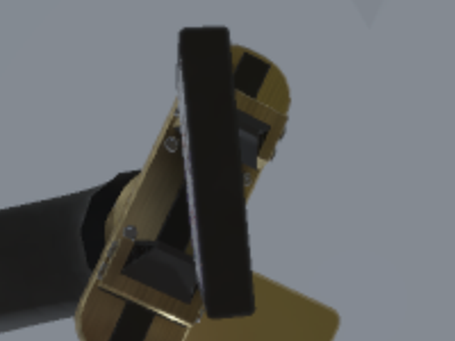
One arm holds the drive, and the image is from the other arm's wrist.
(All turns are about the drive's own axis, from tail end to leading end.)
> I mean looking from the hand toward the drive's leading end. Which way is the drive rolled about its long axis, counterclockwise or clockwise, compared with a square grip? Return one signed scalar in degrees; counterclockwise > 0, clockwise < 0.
-30.5
